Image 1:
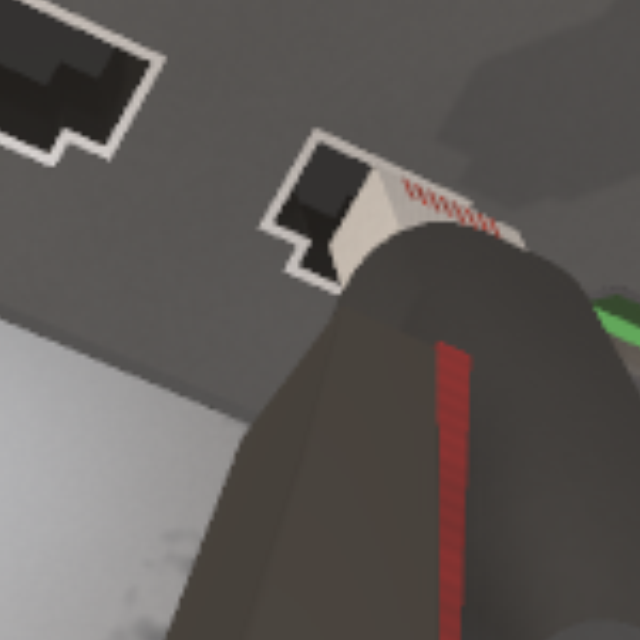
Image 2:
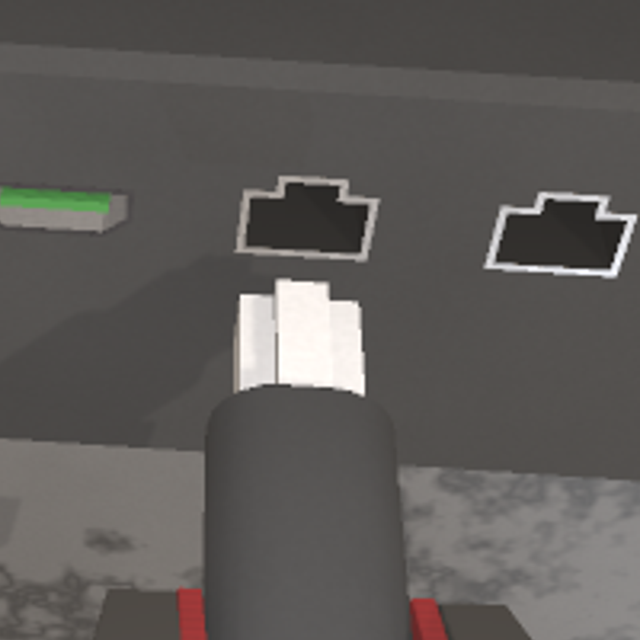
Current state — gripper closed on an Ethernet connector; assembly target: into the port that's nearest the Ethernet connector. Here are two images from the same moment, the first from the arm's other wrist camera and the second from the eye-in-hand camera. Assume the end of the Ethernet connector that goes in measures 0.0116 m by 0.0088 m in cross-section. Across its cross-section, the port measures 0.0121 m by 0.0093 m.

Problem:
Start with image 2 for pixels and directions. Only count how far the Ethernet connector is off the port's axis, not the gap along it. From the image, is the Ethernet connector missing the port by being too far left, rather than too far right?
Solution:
Yes

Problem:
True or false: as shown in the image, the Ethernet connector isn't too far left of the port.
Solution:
False

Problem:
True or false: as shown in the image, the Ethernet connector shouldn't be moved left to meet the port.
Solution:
True

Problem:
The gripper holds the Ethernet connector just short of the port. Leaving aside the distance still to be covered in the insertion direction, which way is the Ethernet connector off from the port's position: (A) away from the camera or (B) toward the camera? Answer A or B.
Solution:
A
